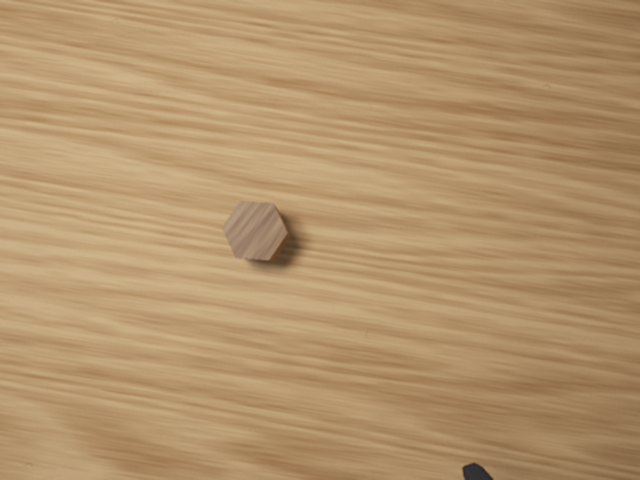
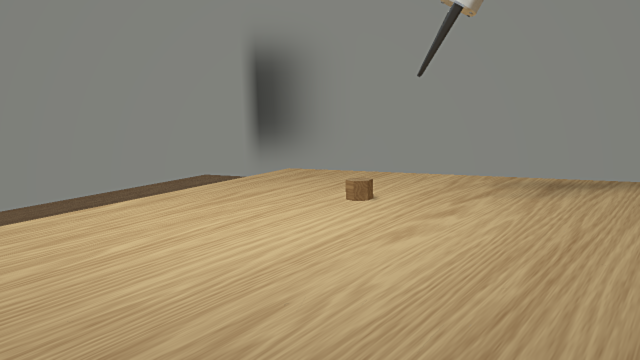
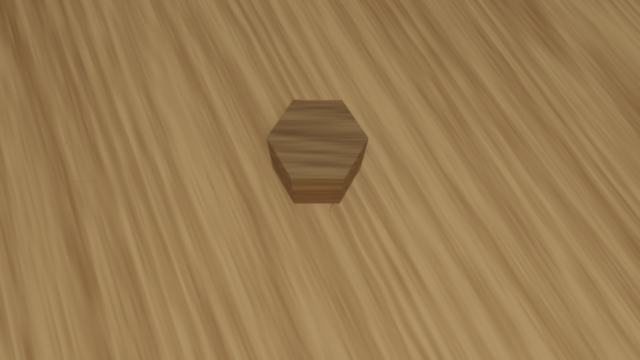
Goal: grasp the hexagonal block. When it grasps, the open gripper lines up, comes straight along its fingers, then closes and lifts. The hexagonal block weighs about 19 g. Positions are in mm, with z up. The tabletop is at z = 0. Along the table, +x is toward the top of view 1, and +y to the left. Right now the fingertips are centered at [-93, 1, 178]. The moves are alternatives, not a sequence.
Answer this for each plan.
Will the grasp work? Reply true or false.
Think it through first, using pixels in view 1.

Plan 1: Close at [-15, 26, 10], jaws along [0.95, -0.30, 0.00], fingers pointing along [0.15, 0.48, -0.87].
Open fingertips: [269, 289] and [301, 190]
Their height above the table: 10 mm
Way in: clear.
The fingers overlap it by 9 mm from their tips.
They only catch its edge, so the first finger pushes it aside.
Answer: false

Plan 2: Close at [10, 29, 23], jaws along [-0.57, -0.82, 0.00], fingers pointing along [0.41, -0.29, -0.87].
Open fingertips: [234, 167] and [322, 229]
Their height above the table: 23 mm
Way in: clear.
The fingers overlap it by 8 mm from their tips.
They only catch its edge, so the first finger pushes it aside.
Answer: false

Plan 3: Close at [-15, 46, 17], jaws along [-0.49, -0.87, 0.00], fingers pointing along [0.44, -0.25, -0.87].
Open fingertips: [207, 212] and [299, 264]
Their height above the table: 17 mm
Way in: clear.
The fingers overlap it by 16 mm from their tips.
Width at the pads: 35 mm
Once gripped, the pads press on it head-on.
Weight: about 19 g
Center of mass: [258, 232]
The pads can hold that.
Answer: true

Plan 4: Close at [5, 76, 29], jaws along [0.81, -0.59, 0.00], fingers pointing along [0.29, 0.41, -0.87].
Open fingertips: [167, 250] and [234, 161]
Their height above the table: 29 mm
Way in: clear.
Between the pads: nothing. They close 13 mm to the side of it.
Answer: false

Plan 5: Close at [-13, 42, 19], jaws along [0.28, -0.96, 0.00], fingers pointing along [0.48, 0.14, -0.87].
Open fingertips: [207, 249] and [310, 219]
Their height above the table: 19 mm
Way in: clear.
The fingers overlap it by 14 mm from their tips.
Width at the pads: 36 mm
Once gripped, the pads press on it about 5° from head-on.
Weight: about 19 g
Center of mass: [258, 232]
The pads can hold that.
Answer: true
